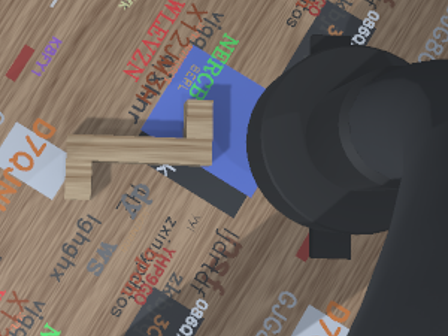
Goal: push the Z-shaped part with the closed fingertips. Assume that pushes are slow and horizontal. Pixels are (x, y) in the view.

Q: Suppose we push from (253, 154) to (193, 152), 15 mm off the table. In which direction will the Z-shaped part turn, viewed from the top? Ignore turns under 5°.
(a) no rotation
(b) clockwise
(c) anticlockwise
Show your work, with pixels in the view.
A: In the view, it goes mostly left.
The center of mass is at (138, 150).
The push's line passes through the center of mass.
Pushing left, through the center of mass, slides it with almost no turn.
Answer: a
